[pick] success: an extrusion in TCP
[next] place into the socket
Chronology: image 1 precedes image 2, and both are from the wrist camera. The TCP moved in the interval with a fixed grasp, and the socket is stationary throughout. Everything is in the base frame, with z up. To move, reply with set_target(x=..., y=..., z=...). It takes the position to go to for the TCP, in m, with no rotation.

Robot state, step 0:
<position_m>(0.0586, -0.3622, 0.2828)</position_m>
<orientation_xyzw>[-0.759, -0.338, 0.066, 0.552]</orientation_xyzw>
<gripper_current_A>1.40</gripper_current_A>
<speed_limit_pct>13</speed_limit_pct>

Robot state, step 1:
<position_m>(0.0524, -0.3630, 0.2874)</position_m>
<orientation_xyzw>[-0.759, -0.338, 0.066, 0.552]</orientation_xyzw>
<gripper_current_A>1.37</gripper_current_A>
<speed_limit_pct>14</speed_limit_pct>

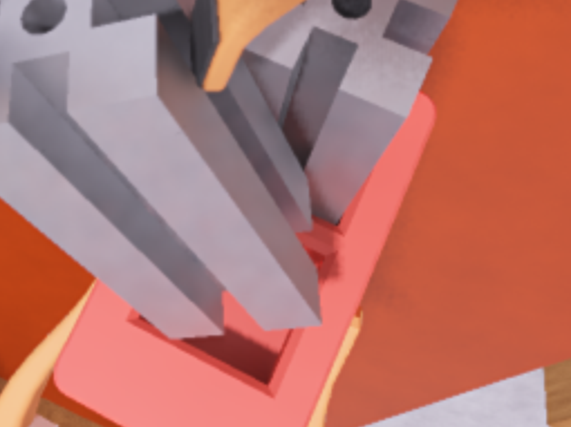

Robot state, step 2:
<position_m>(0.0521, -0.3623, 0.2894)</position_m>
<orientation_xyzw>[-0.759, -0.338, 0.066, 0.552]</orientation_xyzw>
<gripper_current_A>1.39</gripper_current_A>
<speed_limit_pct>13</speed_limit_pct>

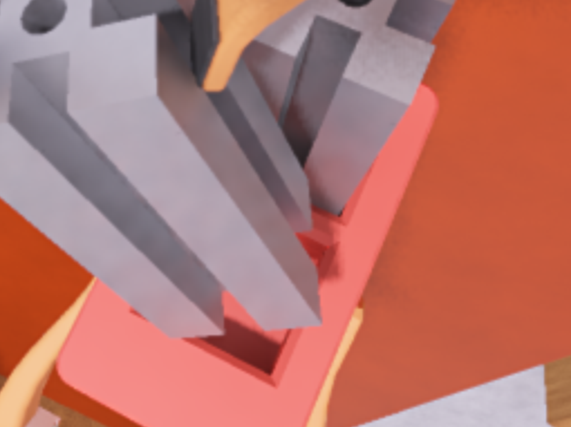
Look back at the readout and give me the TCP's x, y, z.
(0.0521, -0.3623, 0.2894)
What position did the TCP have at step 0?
(0.0586, -0.3622, 0.2828)
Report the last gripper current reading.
1.39 A
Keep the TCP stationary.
set_target(x=0.0521, y=-0.3623, z=0.2894)
